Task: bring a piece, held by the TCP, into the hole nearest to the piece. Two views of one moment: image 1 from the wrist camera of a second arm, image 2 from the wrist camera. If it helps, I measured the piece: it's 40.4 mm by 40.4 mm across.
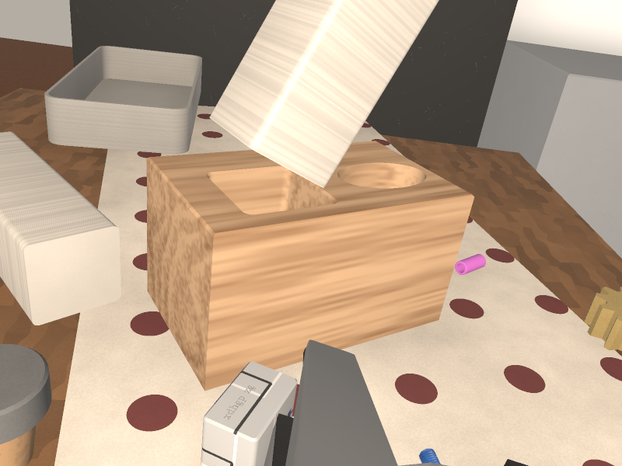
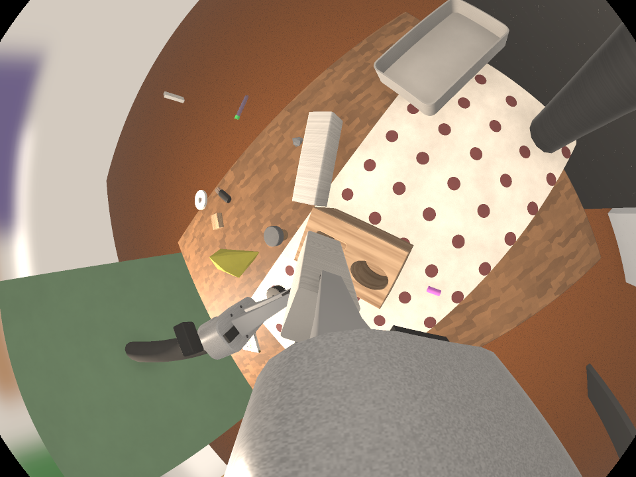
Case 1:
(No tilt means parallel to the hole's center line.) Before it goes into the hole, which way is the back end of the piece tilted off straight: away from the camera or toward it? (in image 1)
The back end is tilted 16.1° away from the camera.
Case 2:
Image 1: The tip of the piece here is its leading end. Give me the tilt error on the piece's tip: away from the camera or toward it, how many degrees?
Toward the camera, 16.1°
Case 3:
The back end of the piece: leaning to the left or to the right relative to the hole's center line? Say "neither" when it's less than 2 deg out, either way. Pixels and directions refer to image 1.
Right
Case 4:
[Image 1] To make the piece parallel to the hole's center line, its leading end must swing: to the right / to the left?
Right
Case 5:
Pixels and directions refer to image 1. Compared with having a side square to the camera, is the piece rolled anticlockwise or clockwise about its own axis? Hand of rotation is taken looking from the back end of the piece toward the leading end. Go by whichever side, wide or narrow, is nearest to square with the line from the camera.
Anticlockwise
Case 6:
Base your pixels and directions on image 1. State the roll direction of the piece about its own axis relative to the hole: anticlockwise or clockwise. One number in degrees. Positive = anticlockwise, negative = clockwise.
0.0
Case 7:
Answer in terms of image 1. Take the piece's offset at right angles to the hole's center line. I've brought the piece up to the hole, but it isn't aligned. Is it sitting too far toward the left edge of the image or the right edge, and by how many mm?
The left edge, 3.2 mm
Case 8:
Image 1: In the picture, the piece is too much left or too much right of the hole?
Too much left
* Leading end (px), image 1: (266, 152)
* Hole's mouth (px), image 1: (270, 187)
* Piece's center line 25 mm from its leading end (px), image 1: (298, 98)
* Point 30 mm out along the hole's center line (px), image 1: (278, 117)
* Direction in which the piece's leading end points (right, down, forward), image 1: [-0.52, 0.84, 0.14]
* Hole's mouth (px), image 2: (326, 252)
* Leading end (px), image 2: (318, 251)
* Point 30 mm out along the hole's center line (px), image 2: (314, 255)
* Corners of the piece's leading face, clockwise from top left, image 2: (308, 230), (341, 241), (328, 272), (296, 261)
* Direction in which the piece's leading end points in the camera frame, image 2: [0.00, -0.27, 0.96]
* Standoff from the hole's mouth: 14.9 mm
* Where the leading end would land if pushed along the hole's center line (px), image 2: (324, 250)
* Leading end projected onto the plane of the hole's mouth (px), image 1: (263, 186)
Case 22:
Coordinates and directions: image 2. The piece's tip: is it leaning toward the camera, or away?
away
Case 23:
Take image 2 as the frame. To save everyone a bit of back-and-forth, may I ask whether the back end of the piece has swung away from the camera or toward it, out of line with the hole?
Toward
